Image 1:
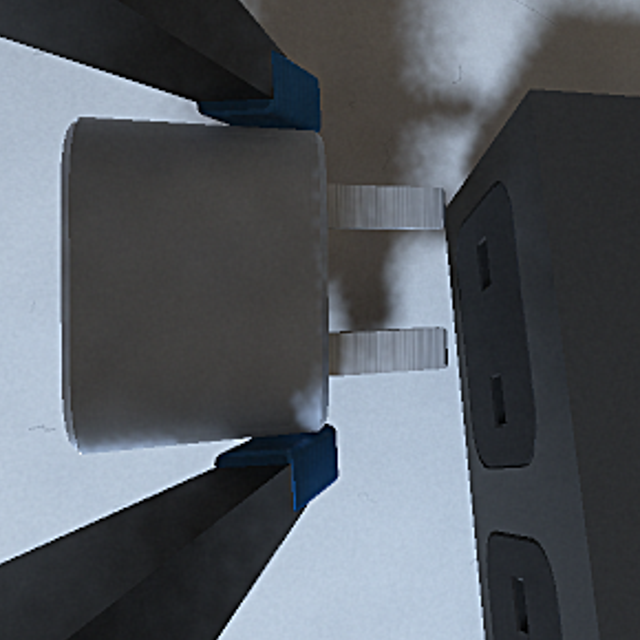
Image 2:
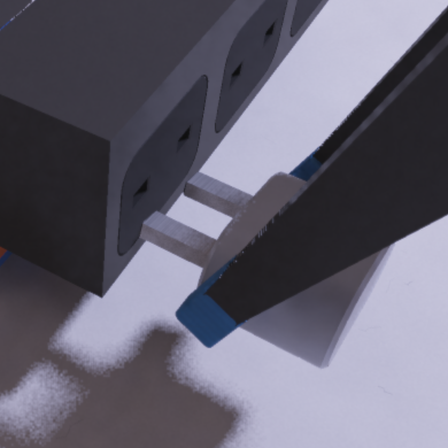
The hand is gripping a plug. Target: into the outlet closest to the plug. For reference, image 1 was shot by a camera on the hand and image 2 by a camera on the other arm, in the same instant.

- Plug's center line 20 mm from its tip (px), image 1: x=309, y=280
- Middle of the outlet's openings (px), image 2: x=163, y=165

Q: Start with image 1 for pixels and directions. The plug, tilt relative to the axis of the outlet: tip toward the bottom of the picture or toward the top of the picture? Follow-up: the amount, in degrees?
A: 1 deg down

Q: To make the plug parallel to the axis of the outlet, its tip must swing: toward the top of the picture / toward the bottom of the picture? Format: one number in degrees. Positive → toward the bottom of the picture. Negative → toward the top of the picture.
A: -1
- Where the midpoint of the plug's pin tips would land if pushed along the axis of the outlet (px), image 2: x=144, y=191
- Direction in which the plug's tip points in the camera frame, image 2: [-0.83, -0.42, 0.38]
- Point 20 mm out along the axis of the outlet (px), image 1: x=359, y=340
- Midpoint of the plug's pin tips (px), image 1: x=444, y=278
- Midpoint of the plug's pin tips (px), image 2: x=168, y=202

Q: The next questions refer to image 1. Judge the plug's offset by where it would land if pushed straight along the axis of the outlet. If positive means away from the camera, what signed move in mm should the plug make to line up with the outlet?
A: -2.7 mm

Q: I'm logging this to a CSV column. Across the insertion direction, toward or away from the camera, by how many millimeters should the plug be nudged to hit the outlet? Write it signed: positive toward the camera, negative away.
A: 2.7
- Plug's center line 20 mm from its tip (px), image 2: x=245, y=238
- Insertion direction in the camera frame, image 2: [-0.84, -0.40, 0.36]

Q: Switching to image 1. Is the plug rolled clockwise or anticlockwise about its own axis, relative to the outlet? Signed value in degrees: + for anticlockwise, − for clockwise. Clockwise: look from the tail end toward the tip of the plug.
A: -13
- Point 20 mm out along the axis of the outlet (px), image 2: x=238, y=198
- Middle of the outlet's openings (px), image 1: x=490, y=331

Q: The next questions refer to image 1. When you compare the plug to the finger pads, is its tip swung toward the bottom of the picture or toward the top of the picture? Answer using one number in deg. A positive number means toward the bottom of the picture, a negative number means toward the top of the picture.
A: +2

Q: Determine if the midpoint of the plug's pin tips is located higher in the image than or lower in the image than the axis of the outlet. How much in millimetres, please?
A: 8.8 mm higher

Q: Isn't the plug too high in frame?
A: Yes
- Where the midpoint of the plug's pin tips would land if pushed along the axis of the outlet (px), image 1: x=483, y=276
